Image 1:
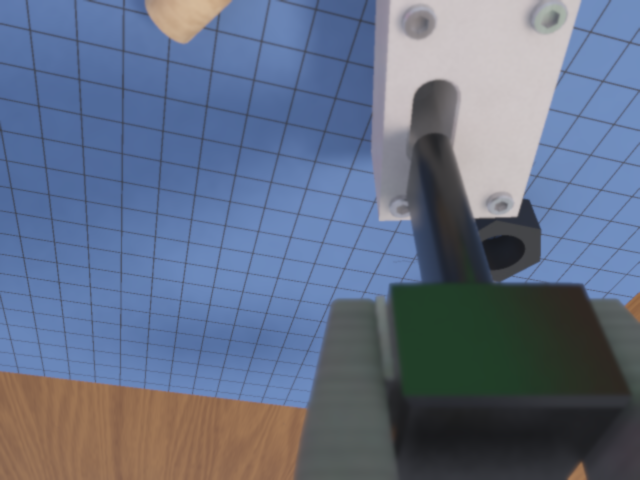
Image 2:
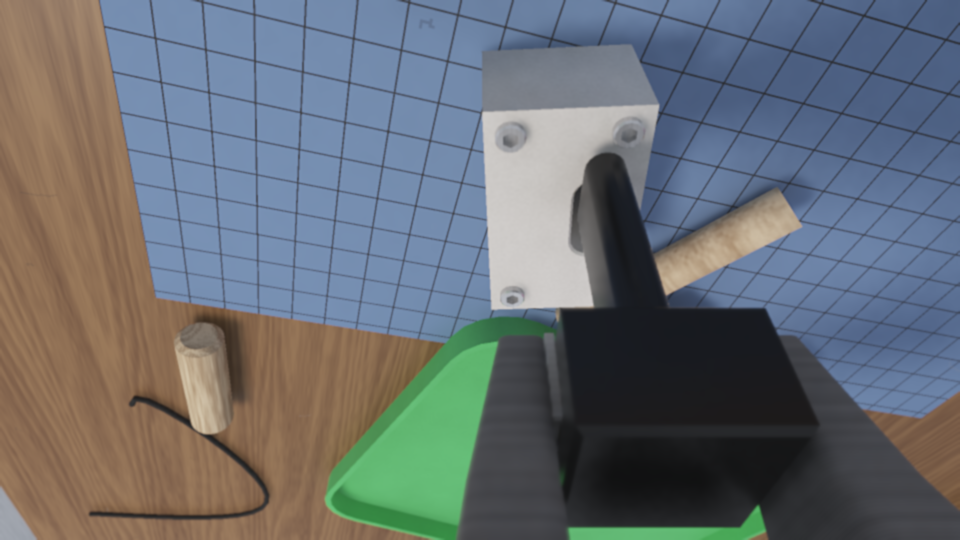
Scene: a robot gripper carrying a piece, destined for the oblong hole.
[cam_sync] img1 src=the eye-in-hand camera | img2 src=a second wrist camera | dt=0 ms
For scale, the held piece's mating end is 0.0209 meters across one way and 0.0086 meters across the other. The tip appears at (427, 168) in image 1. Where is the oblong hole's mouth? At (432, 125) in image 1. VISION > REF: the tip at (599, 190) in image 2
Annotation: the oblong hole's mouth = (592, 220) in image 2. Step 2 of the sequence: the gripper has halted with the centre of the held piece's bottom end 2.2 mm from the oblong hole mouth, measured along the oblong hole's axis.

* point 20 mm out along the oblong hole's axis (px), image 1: (447, 185)
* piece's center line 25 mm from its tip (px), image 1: (445, 246)
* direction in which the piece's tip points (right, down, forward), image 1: [0.00, -0.70, 0.71]
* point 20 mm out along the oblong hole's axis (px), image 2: (606, 281)
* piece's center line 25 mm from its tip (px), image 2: (619, 271)
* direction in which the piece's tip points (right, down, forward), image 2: [0.00, -0.70, 0.71]
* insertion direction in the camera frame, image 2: [0.00, -0.69, 0.72]
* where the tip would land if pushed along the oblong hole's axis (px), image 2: (598, 184)
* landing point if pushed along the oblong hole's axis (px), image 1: (426, 162)

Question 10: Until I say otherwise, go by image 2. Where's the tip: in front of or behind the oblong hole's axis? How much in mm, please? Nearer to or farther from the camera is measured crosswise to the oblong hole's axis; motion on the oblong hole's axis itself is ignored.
9.6 mm in front

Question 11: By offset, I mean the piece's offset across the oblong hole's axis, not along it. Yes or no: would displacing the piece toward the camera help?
No

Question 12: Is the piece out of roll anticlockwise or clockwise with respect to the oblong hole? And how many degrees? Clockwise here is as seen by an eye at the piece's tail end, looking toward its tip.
2.6° clockwise

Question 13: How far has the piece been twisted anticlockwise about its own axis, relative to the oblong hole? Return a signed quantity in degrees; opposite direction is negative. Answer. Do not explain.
-2.6

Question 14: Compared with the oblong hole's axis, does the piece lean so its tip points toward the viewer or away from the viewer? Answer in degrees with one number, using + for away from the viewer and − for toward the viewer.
-1.0

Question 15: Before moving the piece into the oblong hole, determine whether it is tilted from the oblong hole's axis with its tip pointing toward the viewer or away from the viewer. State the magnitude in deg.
1.0° toward
